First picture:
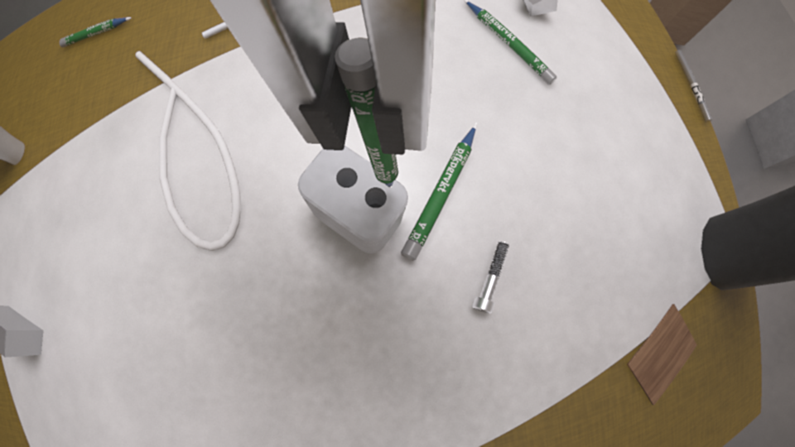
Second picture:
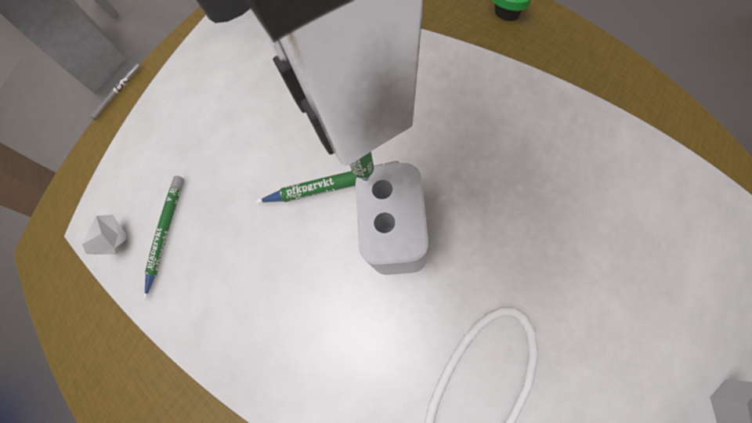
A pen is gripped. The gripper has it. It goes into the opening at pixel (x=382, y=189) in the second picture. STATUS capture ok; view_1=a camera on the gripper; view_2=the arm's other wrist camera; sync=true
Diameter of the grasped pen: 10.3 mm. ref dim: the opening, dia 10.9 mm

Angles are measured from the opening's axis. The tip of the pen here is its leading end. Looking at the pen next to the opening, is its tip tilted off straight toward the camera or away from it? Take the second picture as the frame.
Its tip is tilted off away from the camera.
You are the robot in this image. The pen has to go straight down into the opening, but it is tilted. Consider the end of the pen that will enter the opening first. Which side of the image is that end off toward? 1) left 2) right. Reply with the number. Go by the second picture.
1
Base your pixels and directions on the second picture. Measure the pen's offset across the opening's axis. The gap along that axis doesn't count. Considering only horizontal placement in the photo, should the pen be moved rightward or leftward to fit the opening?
It should be moved rightward.
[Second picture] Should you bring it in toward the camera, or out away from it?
In toward the camera
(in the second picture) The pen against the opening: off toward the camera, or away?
away
